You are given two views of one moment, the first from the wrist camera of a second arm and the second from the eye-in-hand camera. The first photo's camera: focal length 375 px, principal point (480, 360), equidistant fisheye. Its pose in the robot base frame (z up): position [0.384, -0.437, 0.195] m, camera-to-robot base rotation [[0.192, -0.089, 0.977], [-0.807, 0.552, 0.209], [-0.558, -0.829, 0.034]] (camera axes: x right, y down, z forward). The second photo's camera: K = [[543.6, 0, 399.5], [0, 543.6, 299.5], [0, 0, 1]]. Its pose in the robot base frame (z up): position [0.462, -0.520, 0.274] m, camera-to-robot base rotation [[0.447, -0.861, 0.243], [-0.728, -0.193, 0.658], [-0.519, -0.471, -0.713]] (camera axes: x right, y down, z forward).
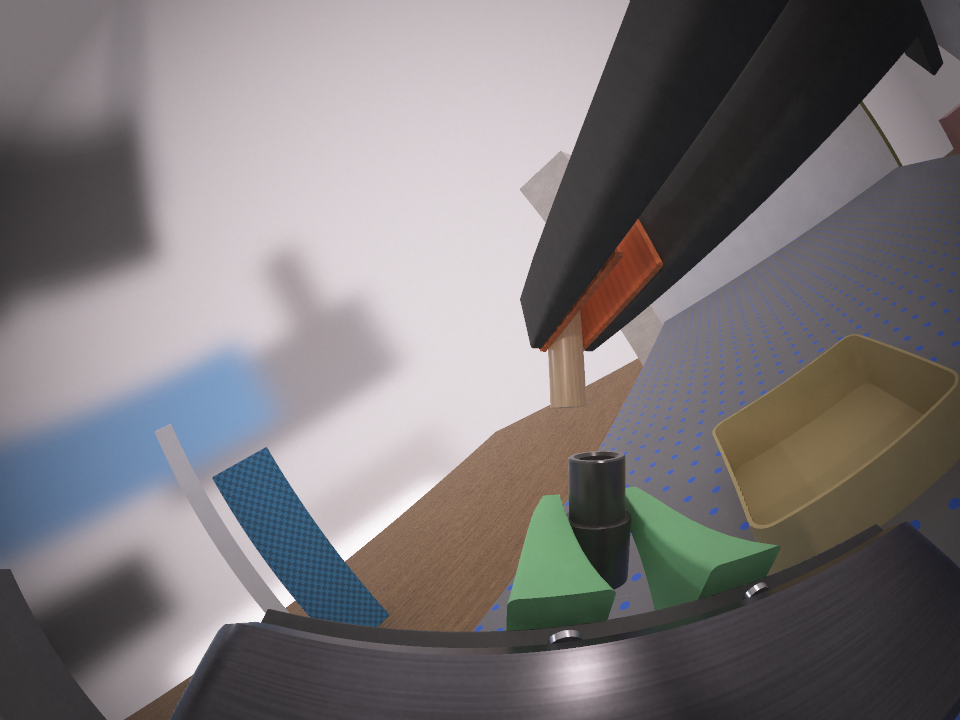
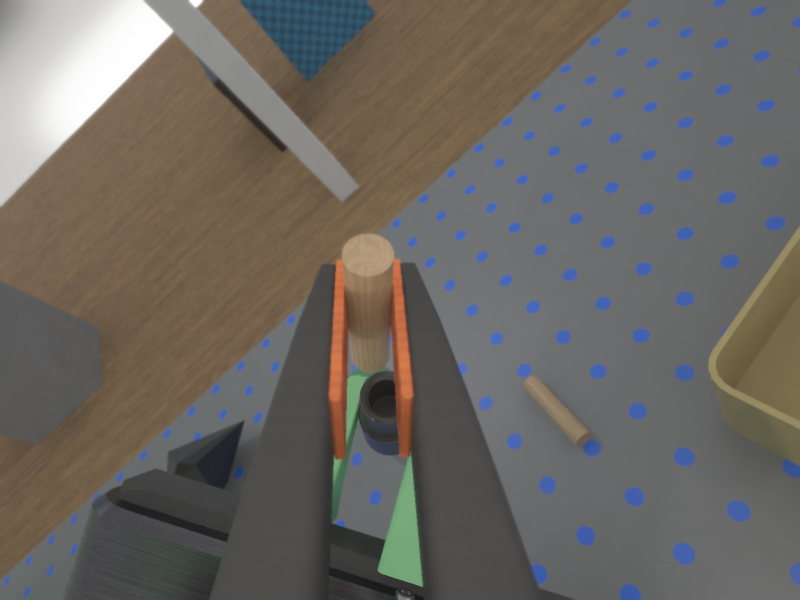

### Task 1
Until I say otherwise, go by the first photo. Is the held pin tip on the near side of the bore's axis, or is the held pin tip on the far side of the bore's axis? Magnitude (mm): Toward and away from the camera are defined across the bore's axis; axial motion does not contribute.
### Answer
Far side, 4 mm

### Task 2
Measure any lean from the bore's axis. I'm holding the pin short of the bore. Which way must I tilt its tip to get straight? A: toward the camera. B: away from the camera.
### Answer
B

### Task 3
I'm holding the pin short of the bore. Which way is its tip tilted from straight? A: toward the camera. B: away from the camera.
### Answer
A
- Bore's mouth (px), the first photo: (596, 455)
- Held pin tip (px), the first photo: (568, 407)
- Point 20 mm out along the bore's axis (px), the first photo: (593, 374)
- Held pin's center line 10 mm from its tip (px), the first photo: (566, 368)
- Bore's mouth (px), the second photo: (386, 396)
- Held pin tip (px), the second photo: (370, 354)
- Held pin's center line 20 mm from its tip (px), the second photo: (369, 315)
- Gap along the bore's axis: 12 mm
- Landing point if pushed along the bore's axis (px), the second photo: (373, 371)
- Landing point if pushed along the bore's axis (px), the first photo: (570, 454)

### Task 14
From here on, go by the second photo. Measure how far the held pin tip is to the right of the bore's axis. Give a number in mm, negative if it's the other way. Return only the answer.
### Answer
-3

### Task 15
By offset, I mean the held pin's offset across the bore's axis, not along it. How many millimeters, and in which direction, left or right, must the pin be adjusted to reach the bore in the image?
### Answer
3 mm, right
